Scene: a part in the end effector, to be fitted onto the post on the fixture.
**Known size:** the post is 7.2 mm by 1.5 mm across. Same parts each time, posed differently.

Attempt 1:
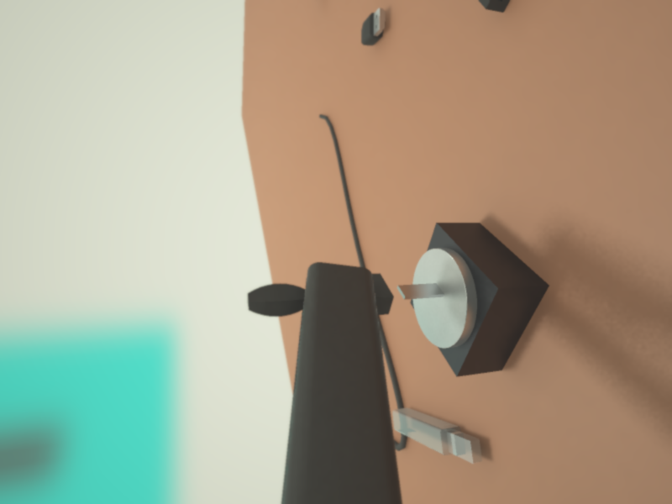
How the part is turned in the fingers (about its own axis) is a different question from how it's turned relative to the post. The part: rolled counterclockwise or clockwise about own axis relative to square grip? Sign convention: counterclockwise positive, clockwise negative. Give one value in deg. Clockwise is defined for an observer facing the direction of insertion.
0
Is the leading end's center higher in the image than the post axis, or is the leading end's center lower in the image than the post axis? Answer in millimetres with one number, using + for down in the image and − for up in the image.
0.0
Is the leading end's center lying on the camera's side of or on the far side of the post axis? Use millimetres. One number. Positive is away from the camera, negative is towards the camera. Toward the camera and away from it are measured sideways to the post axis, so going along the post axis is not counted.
0.0
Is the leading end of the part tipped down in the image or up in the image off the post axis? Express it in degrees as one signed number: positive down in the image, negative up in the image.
0
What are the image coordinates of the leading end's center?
(384, 293)
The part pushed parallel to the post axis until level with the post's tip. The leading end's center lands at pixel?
(400, 292)
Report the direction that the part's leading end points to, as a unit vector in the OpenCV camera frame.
[0.95, -0.02, 0.30]

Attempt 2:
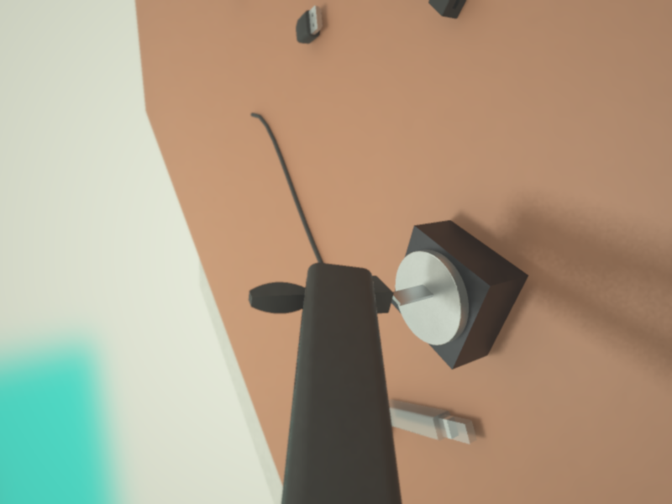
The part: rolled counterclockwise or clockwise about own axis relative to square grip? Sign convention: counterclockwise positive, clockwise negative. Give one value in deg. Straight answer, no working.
10
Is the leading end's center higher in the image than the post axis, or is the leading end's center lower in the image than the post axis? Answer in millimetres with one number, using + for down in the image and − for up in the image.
-3.3
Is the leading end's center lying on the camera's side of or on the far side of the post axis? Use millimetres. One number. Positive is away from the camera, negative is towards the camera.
-1.7
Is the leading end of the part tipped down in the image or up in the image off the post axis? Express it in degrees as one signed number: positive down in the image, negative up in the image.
10
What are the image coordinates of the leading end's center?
(382, 293)
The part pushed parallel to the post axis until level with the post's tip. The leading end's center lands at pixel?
(395, 290)
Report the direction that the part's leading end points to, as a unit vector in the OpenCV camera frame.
[0.91, 0.01, 0.41]

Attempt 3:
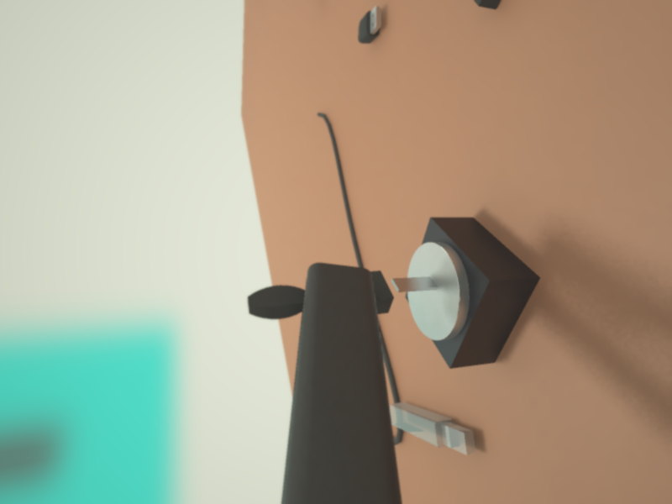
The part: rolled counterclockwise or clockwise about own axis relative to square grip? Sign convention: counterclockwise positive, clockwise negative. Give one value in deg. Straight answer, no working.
-8
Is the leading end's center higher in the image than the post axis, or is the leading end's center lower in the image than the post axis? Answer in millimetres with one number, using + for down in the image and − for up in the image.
2.2
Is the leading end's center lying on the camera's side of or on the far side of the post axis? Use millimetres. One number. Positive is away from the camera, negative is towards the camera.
-2.6
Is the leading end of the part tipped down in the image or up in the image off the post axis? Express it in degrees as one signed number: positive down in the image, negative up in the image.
-2
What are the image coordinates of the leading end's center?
(384, 291)
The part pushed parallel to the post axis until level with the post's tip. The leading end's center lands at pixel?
(398, 290)
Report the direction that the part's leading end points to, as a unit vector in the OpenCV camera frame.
[0.95, -0.06, 0.30]

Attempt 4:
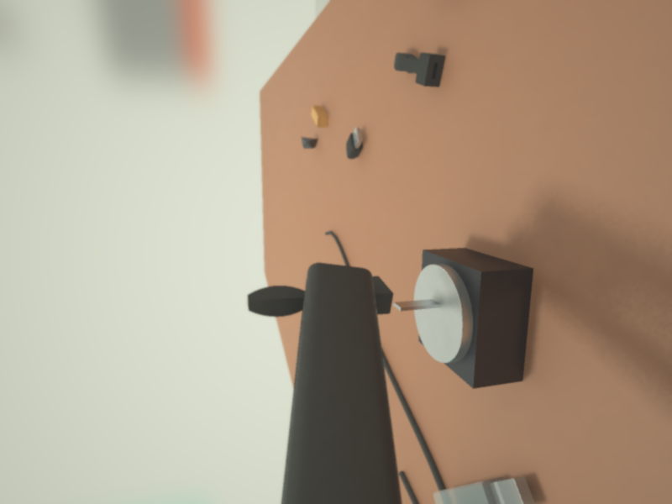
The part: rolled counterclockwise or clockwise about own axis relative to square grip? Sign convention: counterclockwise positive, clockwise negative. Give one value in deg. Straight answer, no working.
11
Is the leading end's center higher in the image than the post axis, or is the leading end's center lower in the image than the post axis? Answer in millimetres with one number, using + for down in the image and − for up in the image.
-5.3
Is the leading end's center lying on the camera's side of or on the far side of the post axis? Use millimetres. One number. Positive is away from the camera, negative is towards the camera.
-5.8
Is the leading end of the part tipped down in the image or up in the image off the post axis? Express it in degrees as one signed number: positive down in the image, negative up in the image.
1
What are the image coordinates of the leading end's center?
(384, 294)
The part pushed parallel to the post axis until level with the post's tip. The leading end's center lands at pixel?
(401, 292)
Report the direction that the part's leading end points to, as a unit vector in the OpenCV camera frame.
[0.95, -0.02, 0.30]

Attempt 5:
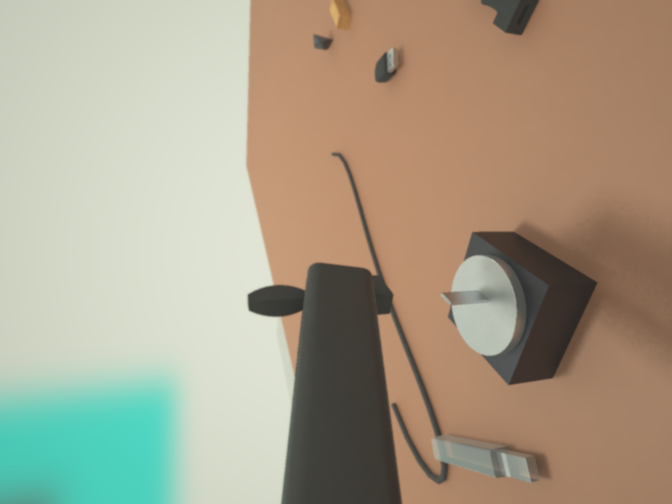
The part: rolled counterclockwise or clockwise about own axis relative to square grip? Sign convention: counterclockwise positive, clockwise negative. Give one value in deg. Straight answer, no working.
7
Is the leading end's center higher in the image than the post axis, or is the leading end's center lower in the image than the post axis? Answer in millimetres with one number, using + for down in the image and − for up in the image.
-3.5
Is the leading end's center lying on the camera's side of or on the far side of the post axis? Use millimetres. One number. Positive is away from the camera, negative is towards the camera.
5.6
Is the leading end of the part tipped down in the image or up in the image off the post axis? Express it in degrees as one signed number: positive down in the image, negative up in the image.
0
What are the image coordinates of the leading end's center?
(384, 293)
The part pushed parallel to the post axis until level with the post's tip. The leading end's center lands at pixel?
(437, 290)
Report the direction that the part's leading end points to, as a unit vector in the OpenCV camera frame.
[0.95, -0.03, 0.30]
